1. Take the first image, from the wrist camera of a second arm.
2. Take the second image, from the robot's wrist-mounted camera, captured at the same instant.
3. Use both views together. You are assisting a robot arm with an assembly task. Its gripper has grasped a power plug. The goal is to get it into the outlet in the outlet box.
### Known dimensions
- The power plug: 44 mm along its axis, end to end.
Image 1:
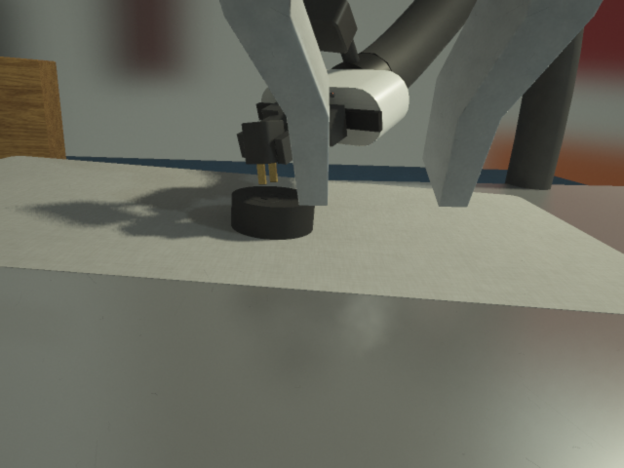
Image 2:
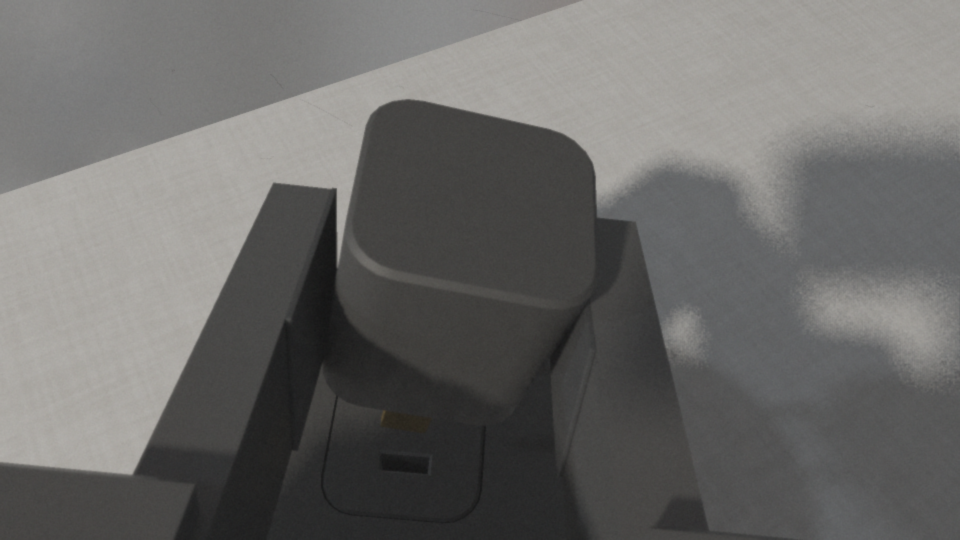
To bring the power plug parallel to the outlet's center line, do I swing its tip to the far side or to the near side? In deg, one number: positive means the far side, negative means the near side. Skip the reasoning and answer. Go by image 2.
-1
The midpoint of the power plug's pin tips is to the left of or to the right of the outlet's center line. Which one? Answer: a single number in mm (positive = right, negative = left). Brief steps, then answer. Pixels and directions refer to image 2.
Tip at [408, 384], outlet at [409, 422]
Gap along the axis ≈ 10.4 mm
Pushed straight in, it lands at [409, 414]
Its miss has a component of 0.7 px right
Scale that way ≈ 6.51 px/mm
Offset = 0.7 / 6.51 = 0.1 mm
=> 0.1
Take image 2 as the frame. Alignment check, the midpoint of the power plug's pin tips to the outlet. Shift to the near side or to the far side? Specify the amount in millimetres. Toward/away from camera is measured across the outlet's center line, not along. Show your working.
Image 2: tip at [408, 384], outlet at [409, 422]
Image 1: tip at [268, 183], outlet at [268, 197]
Let g be the gap along the axis, d the offset away from image 2's camera, and s the offset to the right in image 2
s ≈ 0.1 mm
In image 2 it looks 5.3 mm out along the axis: 0.4 g + 0.92 d = 5.3
In image 1 it looks 9.8 mm out along the axis: 0.97 g - 0.22 d + 0.13 s = 9.8
Solving: g = 10.4 mm, d = 1.3 mm
=> near side, 1.3 mm
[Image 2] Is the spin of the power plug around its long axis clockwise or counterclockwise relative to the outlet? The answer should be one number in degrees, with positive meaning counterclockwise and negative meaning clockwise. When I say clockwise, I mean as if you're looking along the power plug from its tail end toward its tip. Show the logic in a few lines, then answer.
Across its tip, its midline runs from [386, 381] to [429, 388]
Matched to the outlet, that would run from [386, 381] to [429, 388]
So it's rolled about 0°
=> 0
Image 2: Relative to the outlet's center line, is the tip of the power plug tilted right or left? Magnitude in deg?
left, 10°
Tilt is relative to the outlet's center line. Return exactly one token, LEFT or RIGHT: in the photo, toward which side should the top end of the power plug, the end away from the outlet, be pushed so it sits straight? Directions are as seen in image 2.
LEFT
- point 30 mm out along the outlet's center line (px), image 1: [270, 156]
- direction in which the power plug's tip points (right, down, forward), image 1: [0.08, 0.97, 0.24]
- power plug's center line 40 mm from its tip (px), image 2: [471, 216]
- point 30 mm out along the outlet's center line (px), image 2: [404, 323]
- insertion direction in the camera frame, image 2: [-0.05, 0.58, 0.82]
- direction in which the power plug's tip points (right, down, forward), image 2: [-0.23, 0.56, 0.80]
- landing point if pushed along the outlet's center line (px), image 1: [267, 197]
